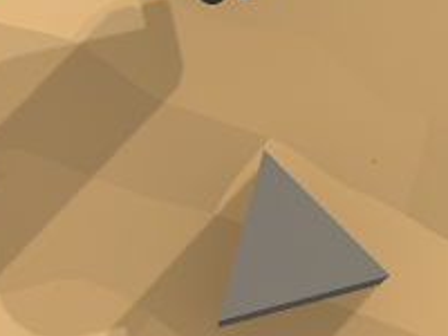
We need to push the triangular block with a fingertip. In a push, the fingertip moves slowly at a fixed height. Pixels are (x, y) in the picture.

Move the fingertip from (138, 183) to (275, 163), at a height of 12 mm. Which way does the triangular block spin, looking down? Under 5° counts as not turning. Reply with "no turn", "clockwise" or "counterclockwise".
clockwise
